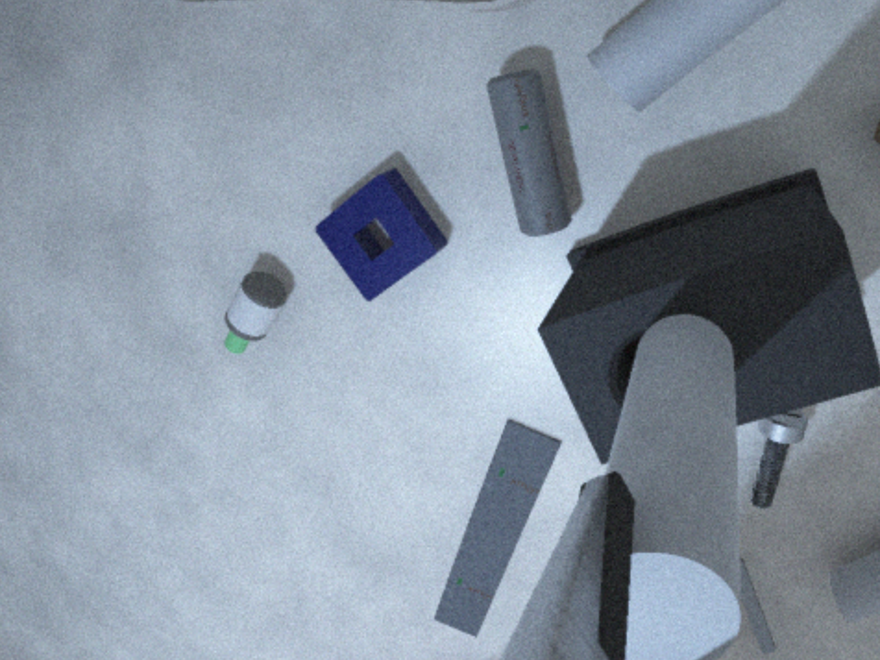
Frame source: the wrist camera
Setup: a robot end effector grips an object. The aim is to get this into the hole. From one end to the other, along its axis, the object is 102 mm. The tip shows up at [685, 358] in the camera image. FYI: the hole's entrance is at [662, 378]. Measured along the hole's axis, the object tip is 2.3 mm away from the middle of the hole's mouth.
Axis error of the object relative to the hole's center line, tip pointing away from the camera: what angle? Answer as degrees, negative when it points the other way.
0
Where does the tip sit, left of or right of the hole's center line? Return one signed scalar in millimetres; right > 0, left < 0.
5.6
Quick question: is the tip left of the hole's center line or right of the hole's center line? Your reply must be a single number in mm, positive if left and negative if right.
-5.6
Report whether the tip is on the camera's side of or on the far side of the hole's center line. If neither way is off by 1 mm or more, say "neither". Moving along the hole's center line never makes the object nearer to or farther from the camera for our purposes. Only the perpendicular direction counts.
camera's side
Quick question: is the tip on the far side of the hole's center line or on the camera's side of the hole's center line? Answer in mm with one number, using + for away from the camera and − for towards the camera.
-8.1
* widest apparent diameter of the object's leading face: 87 px
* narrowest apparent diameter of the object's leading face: 79 px
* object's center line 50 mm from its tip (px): [675, 450]
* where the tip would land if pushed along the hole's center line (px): [685, 355]
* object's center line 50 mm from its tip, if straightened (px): [675, 450]
